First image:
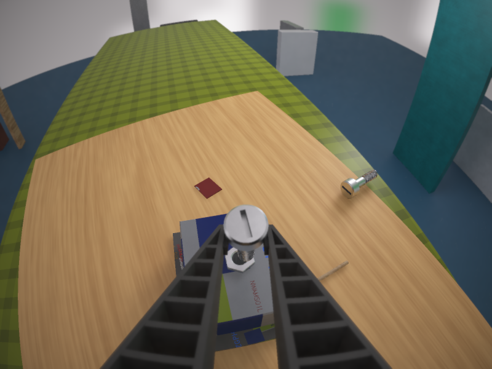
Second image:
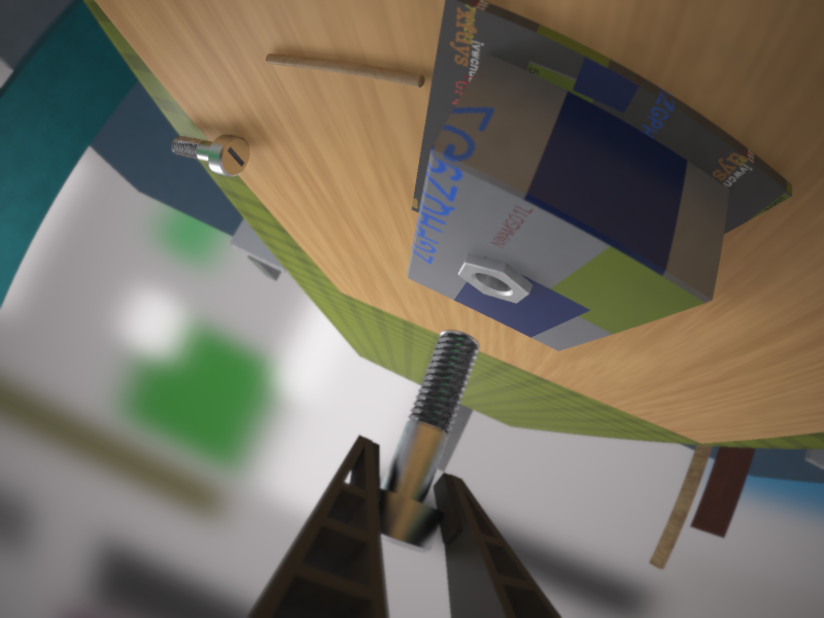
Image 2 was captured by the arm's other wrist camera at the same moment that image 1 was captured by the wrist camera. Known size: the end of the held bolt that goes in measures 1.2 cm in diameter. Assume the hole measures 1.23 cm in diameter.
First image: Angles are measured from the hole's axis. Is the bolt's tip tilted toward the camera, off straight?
No.

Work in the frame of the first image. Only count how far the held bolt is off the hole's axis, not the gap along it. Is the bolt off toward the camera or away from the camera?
toward the camera

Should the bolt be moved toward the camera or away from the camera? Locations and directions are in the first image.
away from the camera

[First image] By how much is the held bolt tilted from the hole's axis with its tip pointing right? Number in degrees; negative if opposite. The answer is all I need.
0

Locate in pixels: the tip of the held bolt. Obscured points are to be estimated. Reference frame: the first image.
[246, 253]

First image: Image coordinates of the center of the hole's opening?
[239, 257]

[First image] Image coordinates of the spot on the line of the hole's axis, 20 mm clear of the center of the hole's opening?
[239, 244]

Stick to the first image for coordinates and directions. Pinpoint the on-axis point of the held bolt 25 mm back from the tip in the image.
[246, 242]

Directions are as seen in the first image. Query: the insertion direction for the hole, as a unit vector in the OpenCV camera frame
[0.00, 0.70, 0.71]

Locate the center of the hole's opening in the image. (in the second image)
[491, 284]

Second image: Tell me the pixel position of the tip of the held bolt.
[460, 339]

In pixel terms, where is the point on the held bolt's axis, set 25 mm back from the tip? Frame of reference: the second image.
[430, 422]

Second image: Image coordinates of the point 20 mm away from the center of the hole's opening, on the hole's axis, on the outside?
[466, 341]

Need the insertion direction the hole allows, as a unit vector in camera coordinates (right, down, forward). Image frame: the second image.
[0.43, -0.88, 0.21]

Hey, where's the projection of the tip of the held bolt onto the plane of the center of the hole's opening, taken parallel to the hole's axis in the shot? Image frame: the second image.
[490, 271]

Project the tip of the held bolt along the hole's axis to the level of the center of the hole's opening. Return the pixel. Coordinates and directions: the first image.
[246, 267]
